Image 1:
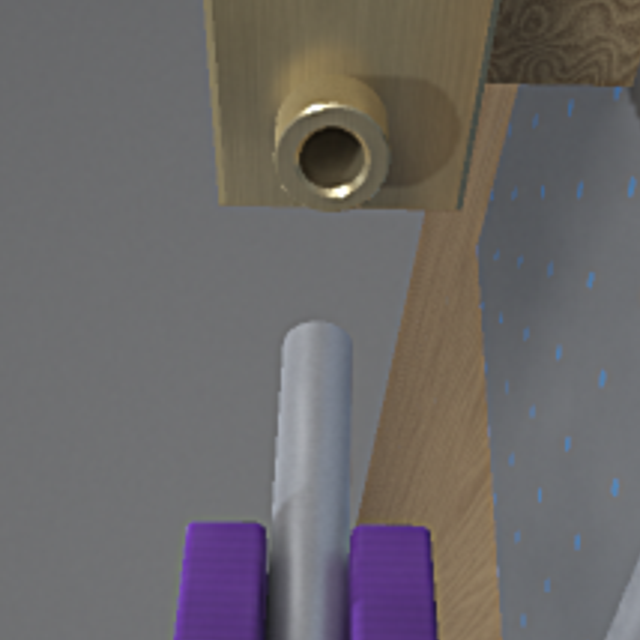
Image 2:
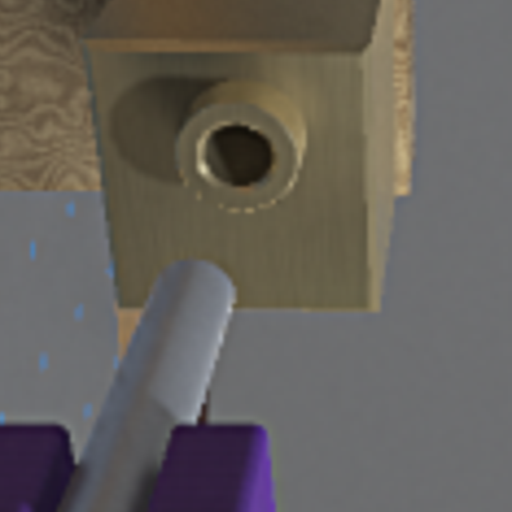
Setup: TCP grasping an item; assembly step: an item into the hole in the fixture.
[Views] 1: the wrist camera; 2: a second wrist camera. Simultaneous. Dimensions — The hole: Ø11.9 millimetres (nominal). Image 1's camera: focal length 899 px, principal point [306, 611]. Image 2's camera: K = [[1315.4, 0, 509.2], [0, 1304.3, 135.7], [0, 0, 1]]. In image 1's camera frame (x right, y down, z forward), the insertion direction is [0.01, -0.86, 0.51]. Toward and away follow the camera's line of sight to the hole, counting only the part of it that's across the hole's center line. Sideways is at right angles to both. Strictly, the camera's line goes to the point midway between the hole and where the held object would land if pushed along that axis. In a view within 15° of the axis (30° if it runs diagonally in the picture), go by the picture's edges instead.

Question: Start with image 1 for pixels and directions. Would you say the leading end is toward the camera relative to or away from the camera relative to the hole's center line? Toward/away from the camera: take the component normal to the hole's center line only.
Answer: away
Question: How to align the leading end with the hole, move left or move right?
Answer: right
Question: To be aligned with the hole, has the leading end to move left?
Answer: no
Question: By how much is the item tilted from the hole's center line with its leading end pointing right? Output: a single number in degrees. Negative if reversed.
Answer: 1.4
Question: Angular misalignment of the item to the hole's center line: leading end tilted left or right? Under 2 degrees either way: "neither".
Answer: neither
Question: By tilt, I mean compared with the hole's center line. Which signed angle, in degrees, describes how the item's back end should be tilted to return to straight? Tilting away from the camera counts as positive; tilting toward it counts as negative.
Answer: -2.8°
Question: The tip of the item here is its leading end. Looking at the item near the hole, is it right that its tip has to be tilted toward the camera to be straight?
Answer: No
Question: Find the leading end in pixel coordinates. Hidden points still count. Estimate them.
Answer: [318, 340]
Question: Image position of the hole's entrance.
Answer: [332, 162]
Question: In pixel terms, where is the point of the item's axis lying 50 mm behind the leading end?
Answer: [306, 623]
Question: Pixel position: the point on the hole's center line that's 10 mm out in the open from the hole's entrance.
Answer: [332, 197]
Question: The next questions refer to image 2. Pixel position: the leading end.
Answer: [196, 288]
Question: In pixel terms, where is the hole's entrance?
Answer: [236, 158]
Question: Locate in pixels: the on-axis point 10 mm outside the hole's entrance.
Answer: [226, 186]
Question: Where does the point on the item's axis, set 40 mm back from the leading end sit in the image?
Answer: [129, 469]
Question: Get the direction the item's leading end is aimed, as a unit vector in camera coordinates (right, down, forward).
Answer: [-0.03, -0.40, 0.92]
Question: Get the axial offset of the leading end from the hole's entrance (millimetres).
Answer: 43.2 mm
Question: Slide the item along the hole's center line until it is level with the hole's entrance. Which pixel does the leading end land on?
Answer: [248, 148]
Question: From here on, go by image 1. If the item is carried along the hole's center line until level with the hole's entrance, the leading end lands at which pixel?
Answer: [320, 171]
